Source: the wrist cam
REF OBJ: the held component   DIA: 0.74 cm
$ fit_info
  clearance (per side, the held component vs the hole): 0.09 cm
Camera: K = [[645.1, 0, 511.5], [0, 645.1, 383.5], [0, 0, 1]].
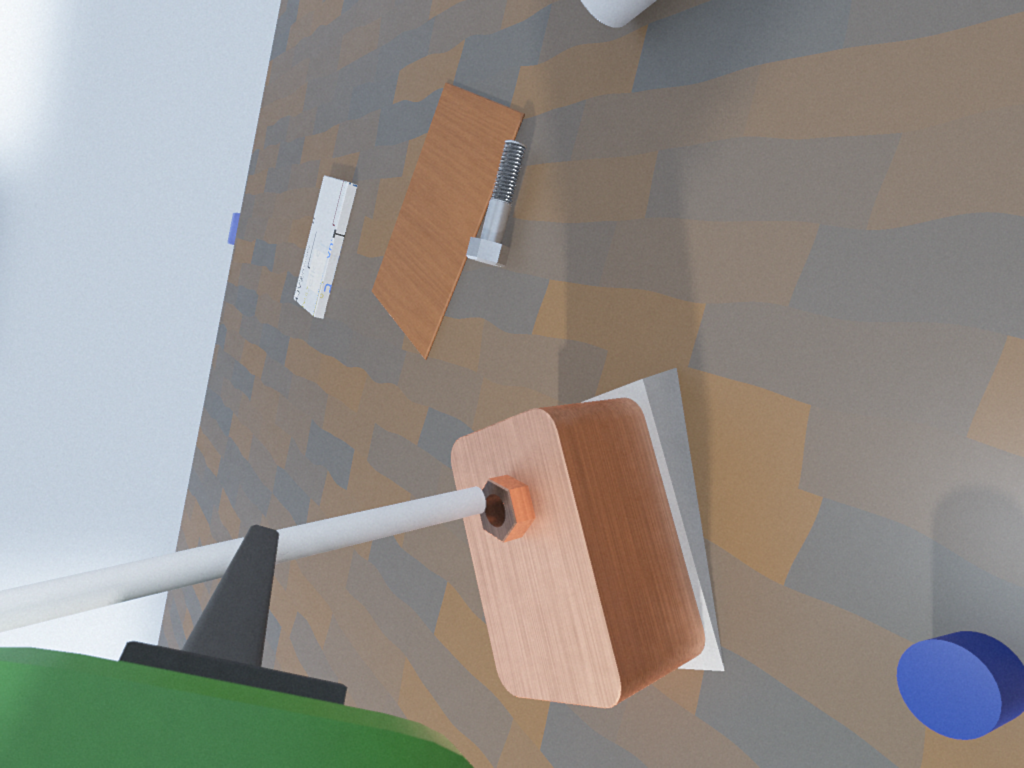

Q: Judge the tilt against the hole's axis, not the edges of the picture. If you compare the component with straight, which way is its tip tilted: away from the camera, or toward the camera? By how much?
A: Toward the camera, 5 degrees
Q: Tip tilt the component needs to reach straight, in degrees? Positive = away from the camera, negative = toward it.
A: +5°
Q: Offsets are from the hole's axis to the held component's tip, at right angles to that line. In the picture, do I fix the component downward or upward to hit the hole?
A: Fix it downward in the picture.
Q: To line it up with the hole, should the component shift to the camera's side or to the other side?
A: the camera's side
